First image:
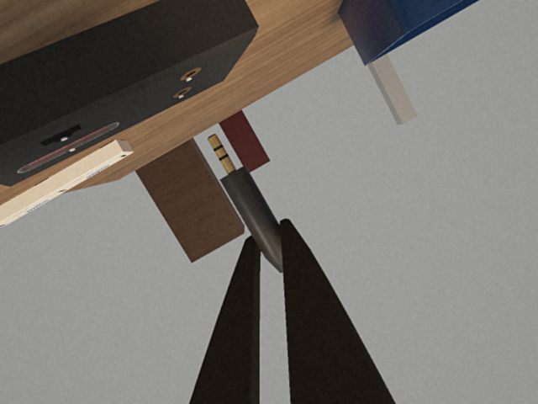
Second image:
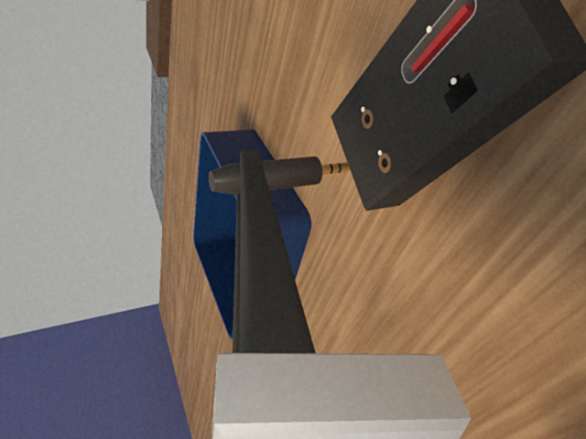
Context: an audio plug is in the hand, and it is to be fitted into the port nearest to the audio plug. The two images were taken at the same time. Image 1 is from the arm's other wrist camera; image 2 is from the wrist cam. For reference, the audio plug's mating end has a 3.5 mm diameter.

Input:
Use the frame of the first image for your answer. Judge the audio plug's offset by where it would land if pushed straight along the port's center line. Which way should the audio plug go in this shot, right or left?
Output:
It should go right.
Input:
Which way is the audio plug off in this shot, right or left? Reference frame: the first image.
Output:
It's off to the left.
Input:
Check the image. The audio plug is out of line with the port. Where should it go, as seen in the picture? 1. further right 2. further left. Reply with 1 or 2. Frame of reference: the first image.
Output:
1
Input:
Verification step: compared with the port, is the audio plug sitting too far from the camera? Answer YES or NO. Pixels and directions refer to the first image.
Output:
NO
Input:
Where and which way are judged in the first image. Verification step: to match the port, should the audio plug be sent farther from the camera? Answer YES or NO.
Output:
YES
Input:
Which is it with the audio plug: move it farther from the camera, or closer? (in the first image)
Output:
Move it farther from the camera, 3.8 mm.
